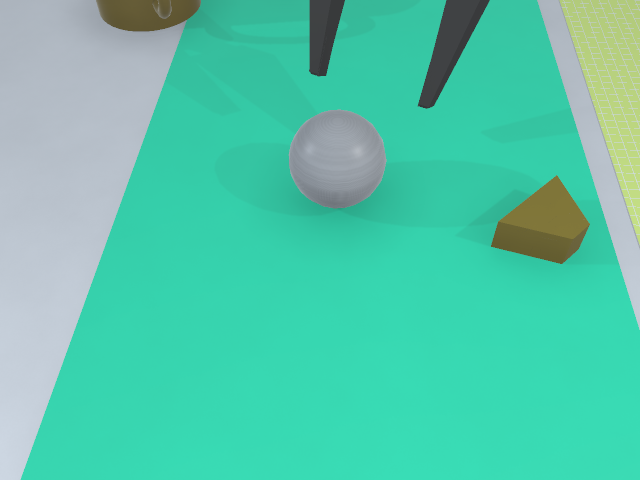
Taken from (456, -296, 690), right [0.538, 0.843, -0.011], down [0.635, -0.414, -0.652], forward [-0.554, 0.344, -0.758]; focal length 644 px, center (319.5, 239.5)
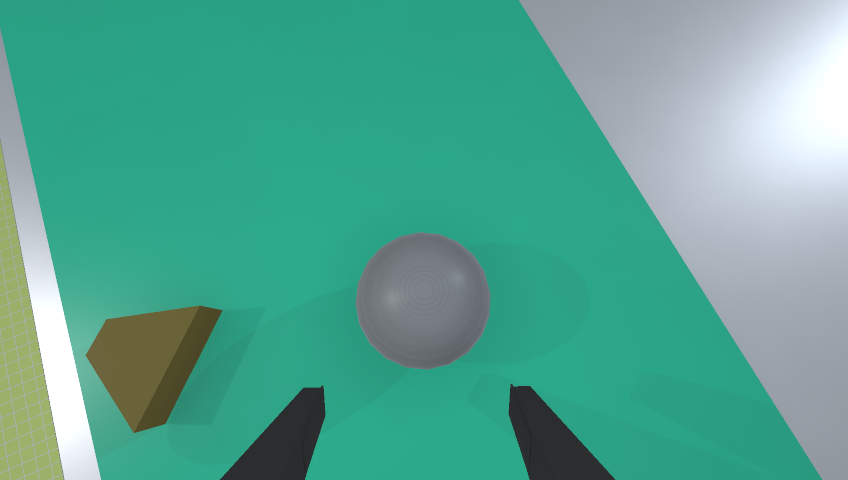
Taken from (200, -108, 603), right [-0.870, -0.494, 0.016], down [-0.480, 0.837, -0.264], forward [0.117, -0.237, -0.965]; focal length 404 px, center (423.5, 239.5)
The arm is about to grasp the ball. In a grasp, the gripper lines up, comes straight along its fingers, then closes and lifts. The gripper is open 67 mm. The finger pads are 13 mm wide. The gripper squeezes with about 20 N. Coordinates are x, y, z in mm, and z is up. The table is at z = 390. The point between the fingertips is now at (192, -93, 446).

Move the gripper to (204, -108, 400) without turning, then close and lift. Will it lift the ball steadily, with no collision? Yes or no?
No
